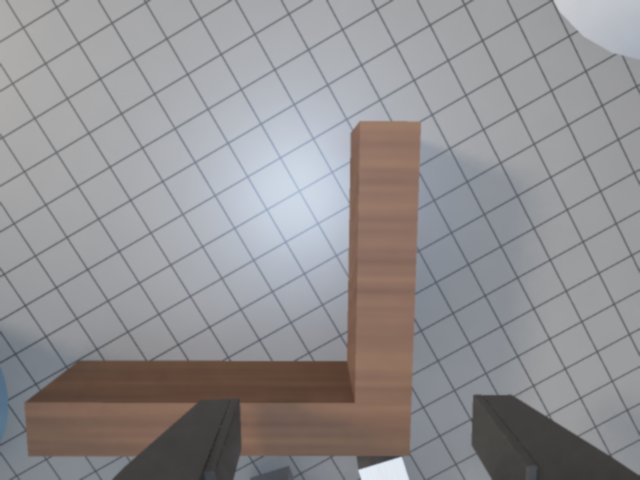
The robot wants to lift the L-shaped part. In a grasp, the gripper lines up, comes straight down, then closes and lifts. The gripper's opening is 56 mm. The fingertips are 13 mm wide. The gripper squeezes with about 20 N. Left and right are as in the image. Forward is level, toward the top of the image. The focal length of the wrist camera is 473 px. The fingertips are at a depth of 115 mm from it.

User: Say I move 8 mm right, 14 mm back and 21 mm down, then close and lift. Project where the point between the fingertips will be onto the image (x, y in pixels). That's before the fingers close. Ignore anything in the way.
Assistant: [378, 430]

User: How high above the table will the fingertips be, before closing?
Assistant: 15 mm

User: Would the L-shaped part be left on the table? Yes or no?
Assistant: Yes
